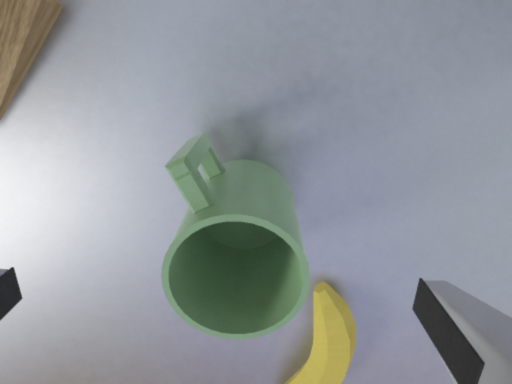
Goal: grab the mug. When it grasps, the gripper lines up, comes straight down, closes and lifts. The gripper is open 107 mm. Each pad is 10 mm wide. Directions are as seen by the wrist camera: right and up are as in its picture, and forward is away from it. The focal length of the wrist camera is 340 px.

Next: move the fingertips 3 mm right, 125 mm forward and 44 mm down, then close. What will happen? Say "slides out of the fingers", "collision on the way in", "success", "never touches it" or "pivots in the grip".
slides out of the fingers

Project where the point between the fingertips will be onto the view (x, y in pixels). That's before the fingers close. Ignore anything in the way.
(243, 301)

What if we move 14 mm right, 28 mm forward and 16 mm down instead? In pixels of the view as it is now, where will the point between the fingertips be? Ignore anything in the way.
(264, 311)

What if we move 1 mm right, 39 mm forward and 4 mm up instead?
(231, 248)

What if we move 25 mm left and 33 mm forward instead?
(160, 262)

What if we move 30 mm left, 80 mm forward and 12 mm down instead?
(176, 267)

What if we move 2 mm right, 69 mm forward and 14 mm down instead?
(237, 275)
